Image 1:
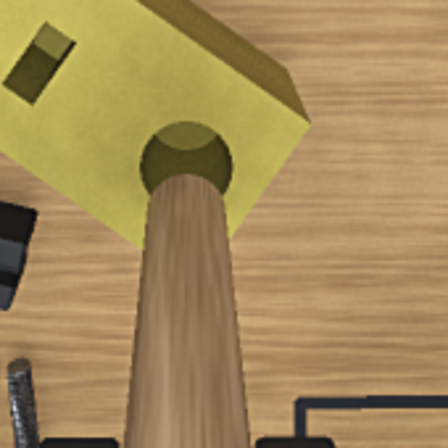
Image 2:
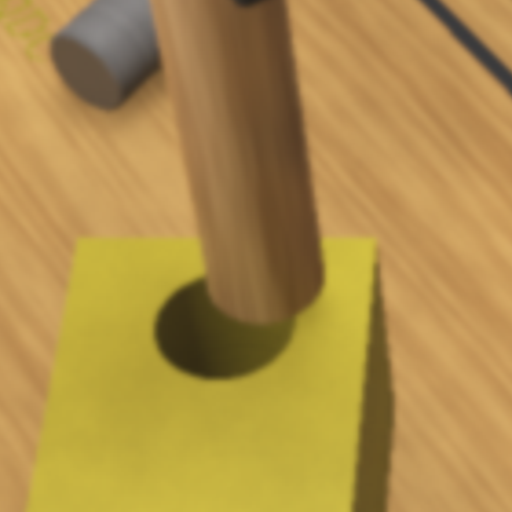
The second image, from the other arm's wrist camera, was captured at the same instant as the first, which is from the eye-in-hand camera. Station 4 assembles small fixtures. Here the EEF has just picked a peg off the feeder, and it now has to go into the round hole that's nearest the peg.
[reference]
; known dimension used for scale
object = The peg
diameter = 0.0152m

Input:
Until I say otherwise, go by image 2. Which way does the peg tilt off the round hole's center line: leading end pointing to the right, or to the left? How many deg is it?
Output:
0 degrees
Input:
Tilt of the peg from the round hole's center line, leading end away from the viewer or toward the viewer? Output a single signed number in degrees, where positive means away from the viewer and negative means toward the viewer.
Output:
0
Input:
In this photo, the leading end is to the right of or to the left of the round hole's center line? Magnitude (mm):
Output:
6 mm right
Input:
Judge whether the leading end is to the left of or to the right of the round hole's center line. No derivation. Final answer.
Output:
Right
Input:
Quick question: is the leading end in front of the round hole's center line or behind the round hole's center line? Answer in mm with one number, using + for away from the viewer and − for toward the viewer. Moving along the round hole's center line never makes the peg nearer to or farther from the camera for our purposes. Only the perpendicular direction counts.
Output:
3
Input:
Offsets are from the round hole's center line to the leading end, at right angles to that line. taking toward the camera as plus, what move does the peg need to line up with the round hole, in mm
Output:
+3 mm
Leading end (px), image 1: [186, 213]
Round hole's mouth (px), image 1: [186, 167]
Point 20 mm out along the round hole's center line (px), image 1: [186, 218]
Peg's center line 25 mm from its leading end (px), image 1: [186, 291]
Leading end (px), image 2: [267, 278]
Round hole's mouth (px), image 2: [224, 325]
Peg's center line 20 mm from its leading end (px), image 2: [248, 168]
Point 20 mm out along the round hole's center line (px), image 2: [203, 218]
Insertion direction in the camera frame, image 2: [0.05, 0.58, 0.81]
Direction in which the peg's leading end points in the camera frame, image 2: [0.05, 0.58, 0.81]
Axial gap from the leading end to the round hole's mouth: 5 mm
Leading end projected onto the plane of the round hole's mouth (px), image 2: [271, 302]
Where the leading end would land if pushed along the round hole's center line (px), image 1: [186, 202]
